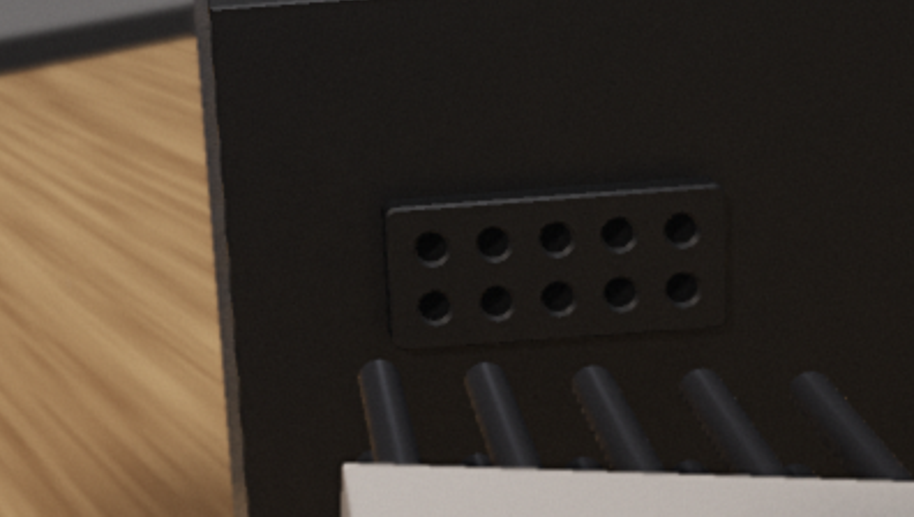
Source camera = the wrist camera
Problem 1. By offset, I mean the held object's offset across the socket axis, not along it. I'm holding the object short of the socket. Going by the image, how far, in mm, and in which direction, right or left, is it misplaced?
18 mm, left
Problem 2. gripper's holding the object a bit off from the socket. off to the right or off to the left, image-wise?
to the left
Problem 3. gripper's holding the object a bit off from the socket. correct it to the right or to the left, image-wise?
to the right
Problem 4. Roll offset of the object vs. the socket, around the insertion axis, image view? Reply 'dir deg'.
cw 5
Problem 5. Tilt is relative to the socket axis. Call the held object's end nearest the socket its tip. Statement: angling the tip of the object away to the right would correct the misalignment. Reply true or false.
false
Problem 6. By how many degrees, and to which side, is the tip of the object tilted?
2° to the right
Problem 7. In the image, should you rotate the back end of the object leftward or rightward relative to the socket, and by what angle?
Rightward, 2°
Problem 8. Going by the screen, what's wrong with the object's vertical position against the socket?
It's high
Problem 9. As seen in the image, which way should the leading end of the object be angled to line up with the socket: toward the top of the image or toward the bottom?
bottom
